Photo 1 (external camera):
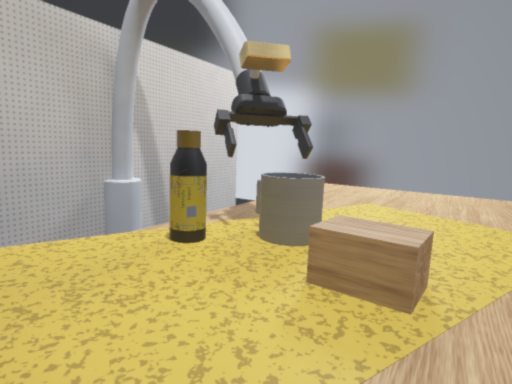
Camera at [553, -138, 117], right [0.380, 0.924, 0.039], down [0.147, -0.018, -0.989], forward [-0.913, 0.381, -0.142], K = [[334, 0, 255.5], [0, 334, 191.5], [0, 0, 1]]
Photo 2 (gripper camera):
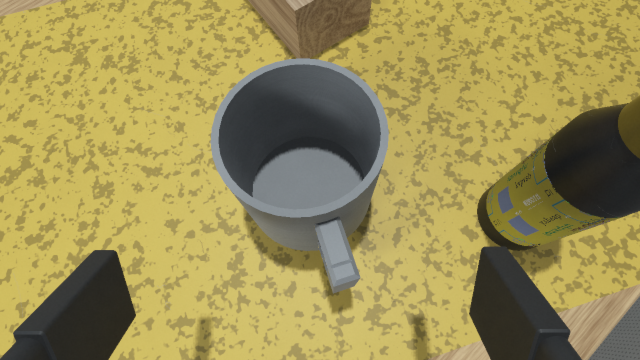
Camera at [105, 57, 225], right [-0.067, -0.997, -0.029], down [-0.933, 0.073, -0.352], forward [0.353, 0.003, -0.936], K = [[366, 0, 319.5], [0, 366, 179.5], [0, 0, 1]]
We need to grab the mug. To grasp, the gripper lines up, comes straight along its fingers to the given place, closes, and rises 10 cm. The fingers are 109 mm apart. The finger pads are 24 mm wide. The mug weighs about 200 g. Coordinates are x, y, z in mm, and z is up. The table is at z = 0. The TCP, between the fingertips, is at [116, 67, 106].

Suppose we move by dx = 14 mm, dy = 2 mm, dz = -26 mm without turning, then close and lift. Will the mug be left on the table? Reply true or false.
true

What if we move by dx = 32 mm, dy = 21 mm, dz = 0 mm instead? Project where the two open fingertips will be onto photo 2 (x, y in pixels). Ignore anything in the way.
[79, 195] and [393, 190]

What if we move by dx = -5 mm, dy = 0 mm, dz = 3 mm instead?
[120, 300] and [481, 298]

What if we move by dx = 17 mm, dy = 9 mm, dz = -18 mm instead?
[132, 243] and [421, 240]

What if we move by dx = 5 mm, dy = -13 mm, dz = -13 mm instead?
[183, 269] and [494, 266]

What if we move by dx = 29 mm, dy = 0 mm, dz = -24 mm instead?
[166, 215] and [436, 212]

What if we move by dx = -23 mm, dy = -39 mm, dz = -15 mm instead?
[260, 350] and [592, 349]

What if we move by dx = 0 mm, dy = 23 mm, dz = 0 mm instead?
[54, 289] and [399, 287]
